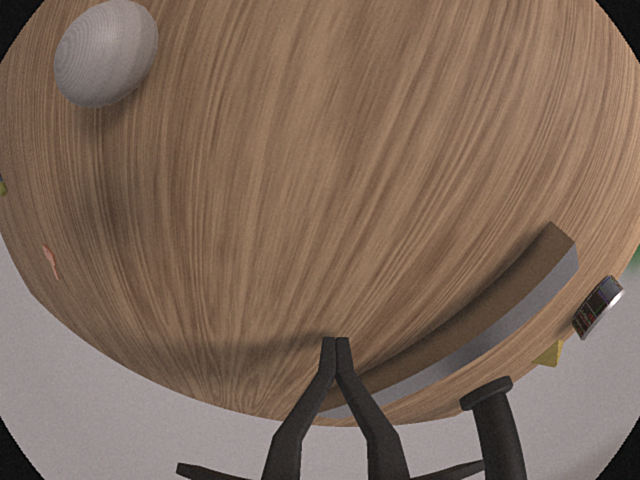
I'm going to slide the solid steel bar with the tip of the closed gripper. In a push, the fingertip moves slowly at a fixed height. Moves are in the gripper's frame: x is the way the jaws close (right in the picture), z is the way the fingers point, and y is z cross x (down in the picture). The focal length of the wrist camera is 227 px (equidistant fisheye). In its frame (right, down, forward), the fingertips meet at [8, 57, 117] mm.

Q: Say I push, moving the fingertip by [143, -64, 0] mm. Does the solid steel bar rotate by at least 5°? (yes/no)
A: yes
